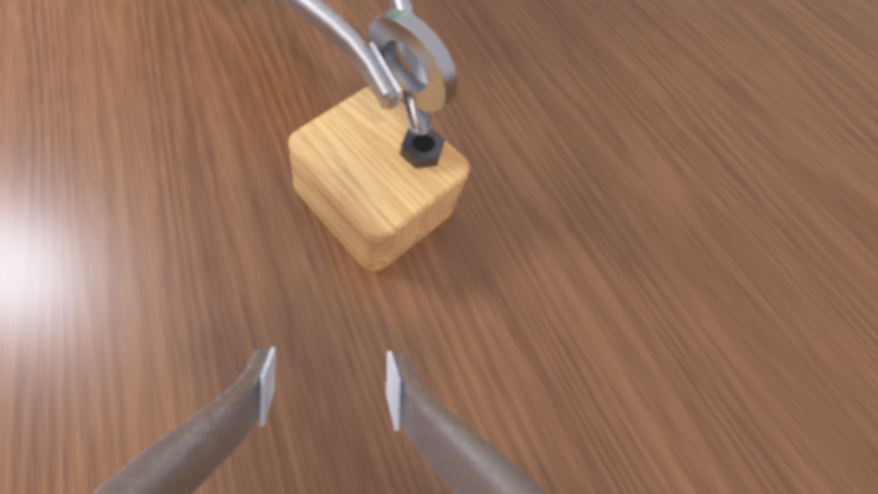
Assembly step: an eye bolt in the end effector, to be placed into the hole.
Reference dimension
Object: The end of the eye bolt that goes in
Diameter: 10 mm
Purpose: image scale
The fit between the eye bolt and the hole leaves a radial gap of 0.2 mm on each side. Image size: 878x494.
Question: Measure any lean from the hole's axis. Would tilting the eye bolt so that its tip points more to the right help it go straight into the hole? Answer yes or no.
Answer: no

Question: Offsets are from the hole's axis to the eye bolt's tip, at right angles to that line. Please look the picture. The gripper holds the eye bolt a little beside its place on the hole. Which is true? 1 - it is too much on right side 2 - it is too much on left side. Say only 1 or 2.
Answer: 2

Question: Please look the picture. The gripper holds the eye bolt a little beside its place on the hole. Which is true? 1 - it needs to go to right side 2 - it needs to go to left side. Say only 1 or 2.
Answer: 1

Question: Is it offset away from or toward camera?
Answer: Away

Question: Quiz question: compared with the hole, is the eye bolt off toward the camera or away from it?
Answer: Away from it
